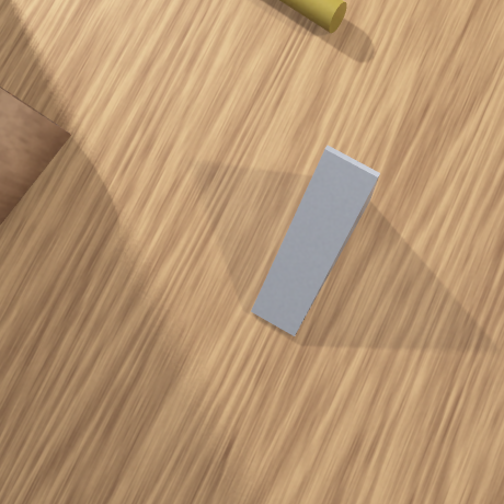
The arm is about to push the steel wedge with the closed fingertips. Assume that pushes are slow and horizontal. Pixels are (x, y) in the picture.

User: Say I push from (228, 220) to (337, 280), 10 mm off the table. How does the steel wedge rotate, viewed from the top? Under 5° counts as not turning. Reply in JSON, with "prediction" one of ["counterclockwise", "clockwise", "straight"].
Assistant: {"prediction": "counterclockwise"}

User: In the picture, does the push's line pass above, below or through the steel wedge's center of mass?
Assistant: Below it

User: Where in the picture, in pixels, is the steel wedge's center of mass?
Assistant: (322, 230)

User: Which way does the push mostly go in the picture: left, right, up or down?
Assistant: right
